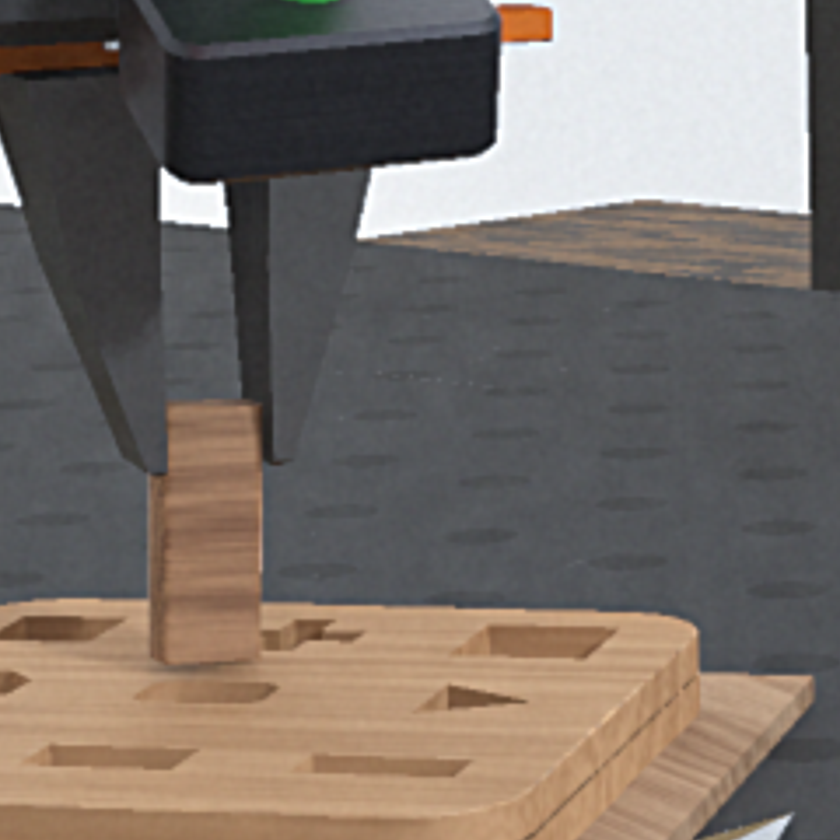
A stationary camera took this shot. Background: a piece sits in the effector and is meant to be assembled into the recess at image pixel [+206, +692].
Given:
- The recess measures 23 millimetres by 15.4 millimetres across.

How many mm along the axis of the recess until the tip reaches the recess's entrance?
1 mm
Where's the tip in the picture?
[205, 657]
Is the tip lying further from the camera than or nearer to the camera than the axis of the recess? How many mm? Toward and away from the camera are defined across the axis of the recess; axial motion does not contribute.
Hard to tell from this view: probably between 11 mm further and 22 mm further. I'd look again from closer, or from another side.
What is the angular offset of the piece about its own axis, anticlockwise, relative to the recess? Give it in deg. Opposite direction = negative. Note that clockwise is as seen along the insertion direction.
36
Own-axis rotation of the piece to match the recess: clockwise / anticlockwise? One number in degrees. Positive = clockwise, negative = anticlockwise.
36
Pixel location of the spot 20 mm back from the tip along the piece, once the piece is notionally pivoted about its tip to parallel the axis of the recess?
[199, 545]
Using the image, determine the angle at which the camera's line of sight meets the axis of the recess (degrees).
77
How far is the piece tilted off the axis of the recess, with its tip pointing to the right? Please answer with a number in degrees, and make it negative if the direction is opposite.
-3
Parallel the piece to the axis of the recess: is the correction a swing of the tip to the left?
no
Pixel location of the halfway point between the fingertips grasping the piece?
[208, 464]
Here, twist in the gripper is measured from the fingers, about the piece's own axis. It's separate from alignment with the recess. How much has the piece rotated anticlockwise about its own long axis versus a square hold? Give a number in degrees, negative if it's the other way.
0
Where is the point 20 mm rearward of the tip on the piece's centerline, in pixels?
[205, 544]
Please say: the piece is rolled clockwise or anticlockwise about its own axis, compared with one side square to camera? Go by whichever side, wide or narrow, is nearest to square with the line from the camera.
anticlockwise
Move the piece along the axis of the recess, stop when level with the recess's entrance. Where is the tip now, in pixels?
[205, 665]
